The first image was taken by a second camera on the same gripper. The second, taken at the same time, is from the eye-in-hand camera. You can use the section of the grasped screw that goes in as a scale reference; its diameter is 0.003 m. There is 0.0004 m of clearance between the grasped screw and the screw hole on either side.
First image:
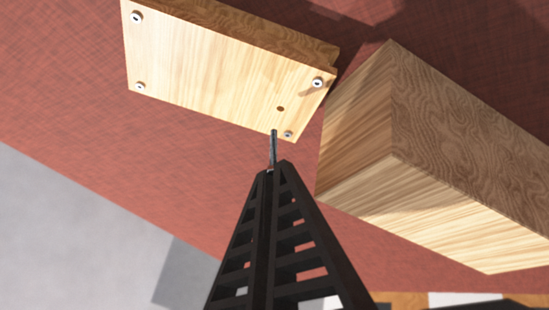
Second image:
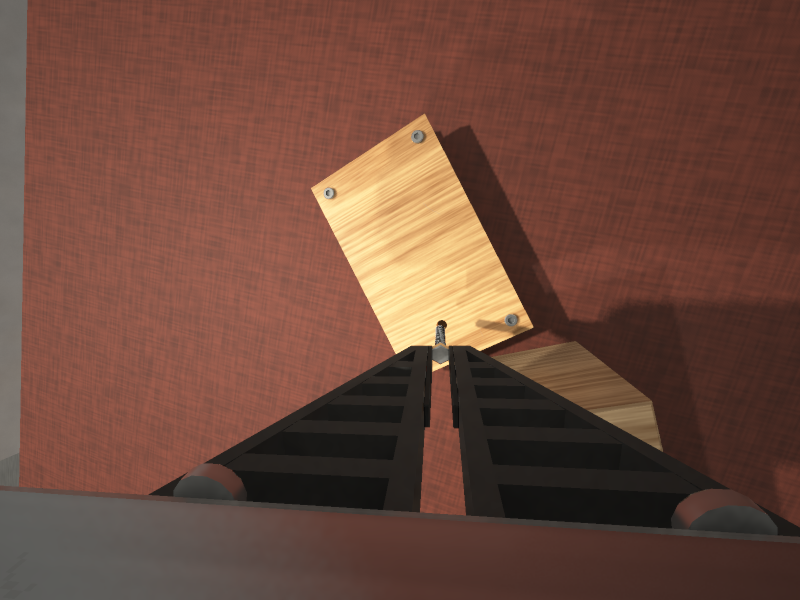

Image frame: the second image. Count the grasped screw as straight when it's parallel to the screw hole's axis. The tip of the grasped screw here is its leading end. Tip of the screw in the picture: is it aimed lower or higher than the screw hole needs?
higher
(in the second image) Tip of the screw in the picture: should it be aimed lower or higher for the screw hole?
lower
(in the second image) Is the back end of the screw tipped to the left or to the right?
right
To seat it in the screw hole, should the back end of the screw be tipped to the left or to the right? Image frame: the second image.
left
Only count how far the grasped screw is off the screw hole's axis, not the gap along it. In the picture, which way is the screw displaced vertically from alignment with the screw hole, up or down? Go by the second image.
Up
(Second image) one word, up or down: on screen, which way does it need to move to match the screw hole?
down
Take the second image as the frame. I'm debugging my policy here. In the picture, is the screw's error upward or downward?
Upward
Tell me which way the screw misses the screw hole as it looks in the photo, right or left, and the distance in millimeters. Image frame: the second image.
Right, 0.7 millimeters
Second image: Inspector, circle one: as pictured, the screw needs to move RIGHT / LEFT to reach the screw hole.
Left
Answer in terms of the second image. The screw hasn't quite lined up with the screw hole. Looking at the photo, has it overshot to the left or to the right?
It has overshot to the right.
